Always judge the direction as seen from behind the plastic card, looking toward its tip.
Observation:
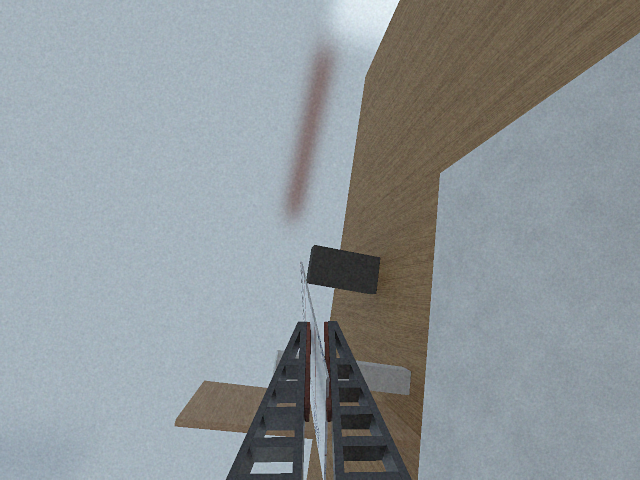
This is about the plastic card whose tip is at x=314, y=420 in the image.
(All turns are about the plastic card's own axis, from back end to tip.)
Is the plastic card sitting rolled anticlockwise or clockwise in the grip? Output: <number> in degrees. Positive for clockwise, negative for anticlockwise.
-10
